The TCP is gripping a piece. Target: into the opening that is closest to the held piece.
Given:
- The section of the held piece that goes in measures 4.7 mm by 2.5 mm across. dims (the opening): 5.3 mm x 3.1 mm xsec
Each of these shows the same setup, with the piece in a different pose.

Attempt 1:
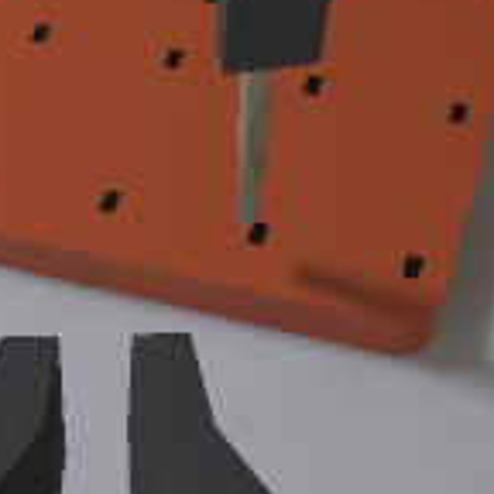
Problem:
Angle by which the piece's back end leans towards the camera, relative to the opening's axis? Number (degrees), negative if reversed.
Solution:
0

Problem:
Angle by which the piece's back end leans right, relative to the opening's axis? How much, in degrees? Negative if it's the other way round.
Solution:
2

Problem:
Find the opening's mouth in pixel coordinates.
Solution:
(257, 233)

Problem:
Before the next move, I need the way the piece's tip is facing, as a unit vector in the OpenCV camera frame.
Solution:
[0.02, 0.51, 0.86]

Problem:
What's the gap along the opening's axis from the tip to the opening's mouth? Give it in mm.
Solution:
11 mm

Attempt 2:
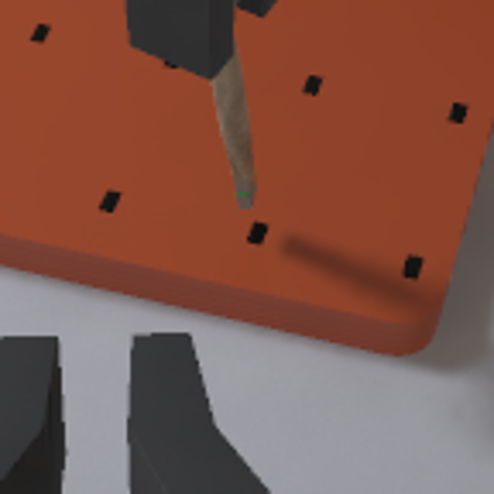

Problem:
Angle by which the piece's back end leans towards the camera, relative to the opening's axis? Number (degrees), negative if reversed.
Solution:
3

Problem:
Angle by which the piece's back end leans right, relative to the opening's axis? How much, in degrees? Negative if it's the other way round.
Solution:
-6

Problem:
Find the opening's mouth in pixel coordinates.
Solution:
(257, 233)

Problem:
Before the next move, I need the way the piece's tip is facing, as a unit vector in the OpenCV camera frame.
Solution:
[0.17, 0.46, 0.87]

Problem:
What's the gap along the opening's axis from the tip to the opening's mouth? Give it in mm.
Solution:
9 mm

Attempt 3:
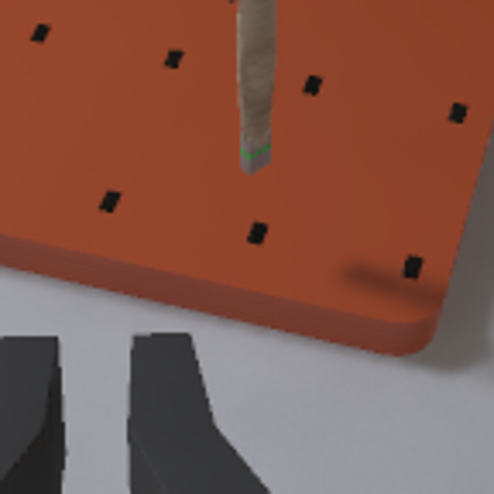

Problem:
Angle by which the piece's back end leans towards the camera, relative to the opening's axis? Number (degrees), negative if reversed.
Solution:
0

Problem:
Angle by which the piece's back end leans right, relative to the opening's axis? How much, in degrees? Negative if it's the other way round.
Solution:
0

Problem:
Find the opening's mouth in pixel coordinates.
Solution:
(257, 233)

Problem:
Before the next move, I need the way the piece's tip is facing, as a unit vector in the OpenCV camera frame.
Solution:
[0.06, 0.52, 0.85]

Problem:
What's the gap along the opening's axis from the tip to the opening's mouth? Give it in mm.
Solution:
20 mm

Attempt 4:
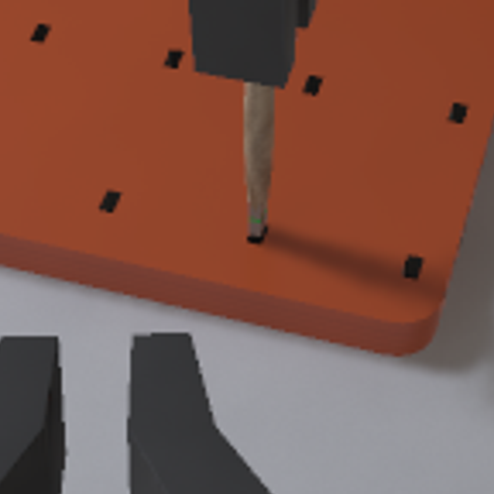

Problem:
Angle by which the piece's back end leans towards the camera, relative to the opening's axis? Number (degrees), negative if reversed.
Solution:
0

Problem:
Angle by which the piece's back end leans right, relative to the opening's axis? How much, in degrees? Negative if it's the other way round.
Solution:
0

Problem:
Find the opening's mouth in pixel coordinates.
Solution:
(257, 233)

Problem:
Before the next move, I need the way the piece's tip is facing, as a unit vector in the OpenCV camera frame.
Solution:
[0.06, 0.52, 0.85]

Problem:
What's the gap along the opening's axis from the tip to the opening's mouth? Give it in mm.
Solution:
2 mm
